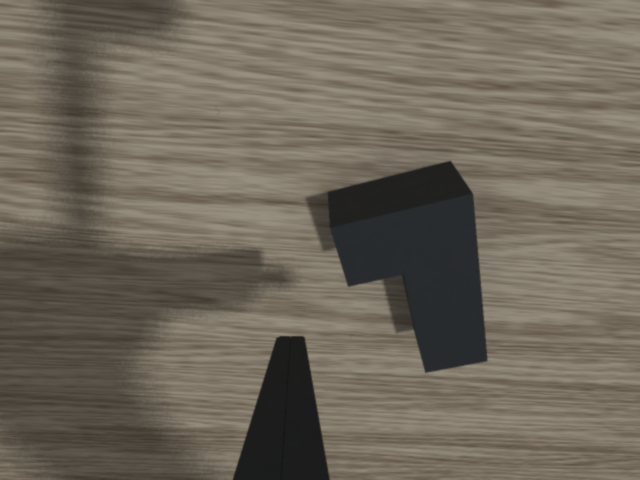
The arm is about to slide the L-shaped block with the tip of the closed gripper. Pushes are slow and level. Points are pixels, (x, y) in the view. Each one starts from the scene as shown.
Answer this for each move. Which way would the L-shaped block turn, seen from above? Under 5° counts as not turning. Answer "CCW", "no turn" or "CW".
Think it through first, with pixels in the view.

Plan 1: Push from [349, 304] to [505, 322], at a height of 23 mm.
Center of mass: [423, 266]
Looking along the push, its line passes 18 mm right of the center of mass.
Pushing on the right turns it counterclockwise.
Answer: CCW

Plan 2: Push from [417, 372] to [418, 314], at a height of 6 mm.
Center of mass: [423, 266]
The line of the push goes through the center of mass.
That leaves almost no lever to turn it.
Answer: no turn

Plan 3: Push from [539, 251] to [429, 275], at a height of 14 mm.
Center of mass: [423, 266]
Looking along the push, its line passes 6 mm left of the center of mass.
Pushing on the left turns it clockwise.
Answer: CW

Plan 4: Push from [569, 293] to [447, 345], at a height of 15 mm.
Center of mass: [423, 266]
Looking along the push, its line passes 48 mm left of the center of mass.
Pushing on the left turns it clockwise.
Answer: CW

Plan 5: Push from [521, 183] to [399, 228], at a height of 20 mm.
Center of mass: [423, 266]
Looking along the push, its line passes 26 mm right of the center of mass.
Pushing on the right turns it counterclockwise.
Answer: CCW
